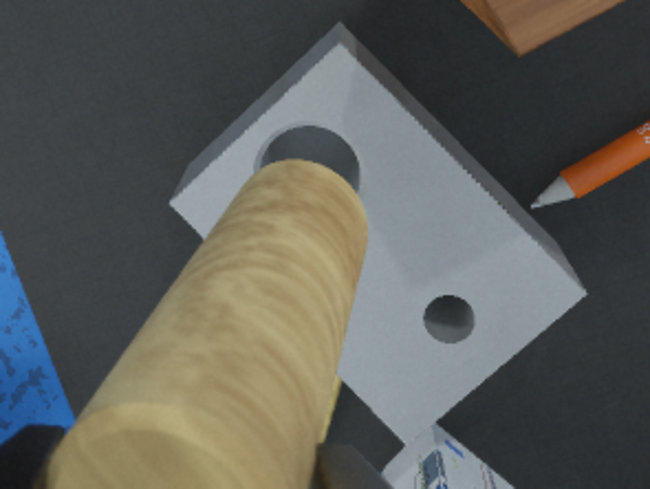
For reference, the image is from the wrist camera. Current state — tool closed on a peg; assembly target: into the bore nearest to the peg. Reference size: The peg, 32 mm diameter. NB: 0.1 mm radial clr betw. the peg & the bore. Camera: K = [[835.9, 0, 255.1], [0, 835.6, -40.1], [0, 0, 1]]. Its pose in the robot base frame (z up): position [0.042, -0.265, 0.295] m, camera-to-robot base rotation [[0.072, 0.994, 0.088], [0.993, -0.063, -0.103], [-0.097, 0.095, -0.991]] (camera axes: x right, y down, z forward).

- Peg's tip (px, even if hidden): [300, 223]
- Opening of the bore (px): [309, 177]
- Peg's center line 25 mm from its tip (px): [278, 271]
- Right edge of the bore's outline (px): [360, 183]
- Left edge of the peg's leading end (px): [242, 213]
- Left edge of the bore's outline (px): [259, 170]
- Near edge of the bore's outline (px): [314, 127]
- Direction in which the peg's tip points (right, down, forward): [0.23, -0.08, 0.97]
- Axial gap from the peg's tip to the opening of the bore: 69.1 mm
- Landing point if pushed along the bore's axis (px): [310, 134]
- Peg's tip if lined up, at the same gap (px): [299, 280]

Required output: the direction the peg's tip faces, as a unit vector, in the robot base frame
[0.02, 0.13, -0.99]

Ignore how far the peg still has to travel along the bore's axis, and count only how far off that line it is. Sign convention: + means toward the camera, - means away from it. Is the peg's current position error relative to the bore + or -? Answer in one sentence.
The error is +.

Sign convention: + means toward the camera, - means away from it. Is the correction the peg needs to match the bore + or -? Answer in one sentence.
The correction is -.

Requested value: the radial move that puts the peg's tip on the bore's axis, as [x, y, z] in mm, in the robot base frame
[13.8, -1.1, 0.0]

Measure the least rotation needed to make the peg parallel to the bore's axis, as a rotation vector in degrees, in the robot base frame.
[-8, 1, 0]

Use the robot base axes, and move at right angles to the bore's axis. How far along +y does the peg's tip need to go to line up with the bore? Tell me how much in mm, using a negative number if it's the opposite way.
-1.1

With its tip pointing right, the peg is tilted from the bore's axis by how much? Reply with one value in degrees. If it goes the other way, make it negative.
8
